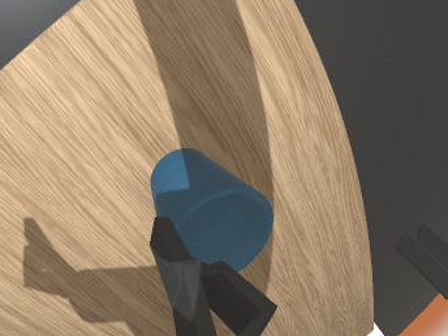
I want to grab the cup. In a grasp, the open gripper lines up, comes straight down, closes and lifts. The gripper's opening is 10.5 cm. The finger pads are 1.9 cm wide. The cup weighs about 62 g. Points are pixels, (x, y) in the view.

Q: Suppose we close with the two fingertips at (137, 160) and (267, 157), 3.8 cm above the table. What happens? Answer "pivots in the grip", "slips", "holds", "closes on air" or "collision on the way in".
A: slips
